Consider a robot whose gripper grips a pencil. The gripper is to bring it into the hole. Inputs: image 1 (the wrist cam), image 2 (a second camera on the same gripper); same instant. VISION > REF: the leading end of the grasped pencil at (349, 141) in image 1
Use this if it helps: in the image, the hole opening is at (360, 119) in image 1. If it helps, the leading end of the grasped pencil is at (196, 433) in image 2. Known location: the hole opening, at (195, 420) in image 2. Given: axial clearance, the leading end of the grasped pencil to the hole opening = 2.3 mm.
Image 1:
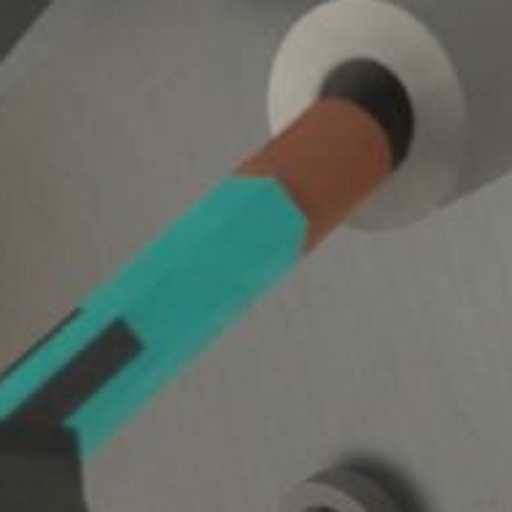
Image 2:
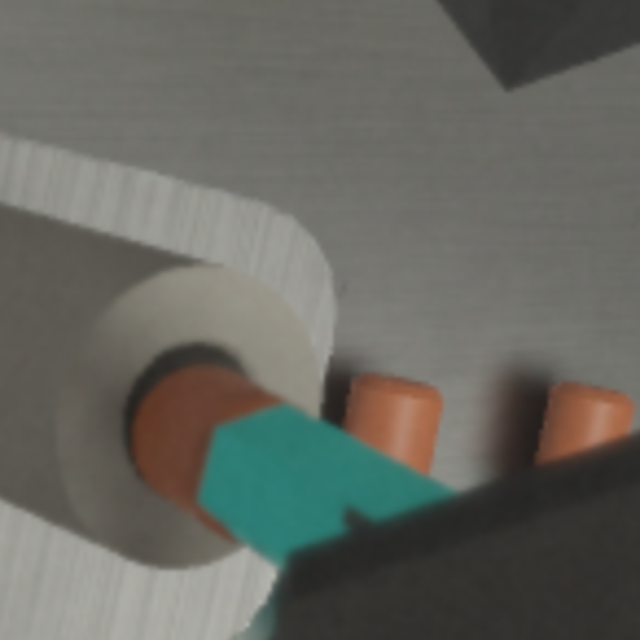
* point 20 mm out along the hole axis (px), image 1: (203, 191)
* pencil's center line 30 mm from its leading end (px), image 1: (129, 339)
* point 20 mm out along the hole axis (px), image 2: (379, 489)
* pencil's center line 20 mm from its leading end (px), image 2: (315, 505)
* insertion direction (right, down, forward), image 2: [-0.69, -0.27, 0.67]
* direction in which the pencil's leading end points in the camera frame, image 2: [-0.50, -0.28, 0.82]
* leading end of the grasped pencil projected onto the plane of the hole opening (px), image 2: (177, 425)
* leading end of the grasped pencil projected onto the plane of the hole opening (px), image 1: (366, 133)

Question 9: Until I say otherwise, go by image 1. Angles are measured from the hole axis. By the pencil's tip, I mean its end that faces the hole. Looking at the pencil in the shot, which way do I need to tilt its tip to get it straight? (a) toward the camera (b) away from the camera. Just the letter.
b

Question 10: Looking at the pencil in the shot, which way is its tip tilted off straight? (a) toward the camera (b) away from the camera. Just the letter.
a

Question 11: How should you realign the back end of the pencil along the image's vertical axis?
Tilt it up

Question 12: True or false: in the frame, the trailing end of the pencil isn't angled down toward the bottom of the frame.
False
